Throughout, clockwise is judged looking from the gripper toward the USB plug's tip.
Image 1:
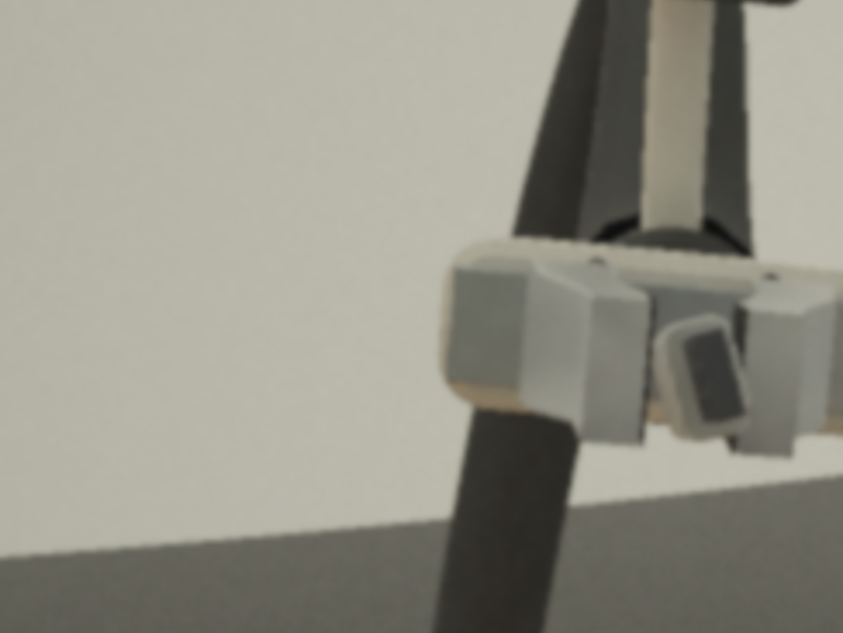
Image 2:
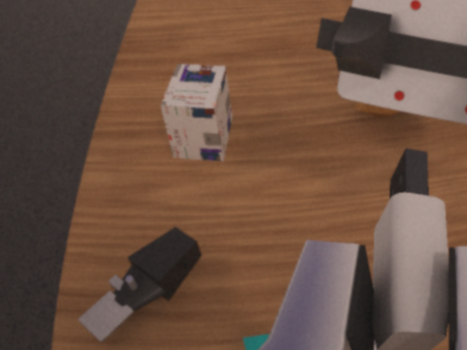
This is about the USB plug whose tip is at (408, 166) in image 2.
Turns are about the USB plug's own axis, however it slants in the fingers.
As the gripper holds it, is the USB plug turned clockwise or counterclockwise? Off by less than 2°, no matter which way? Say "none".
clockwise
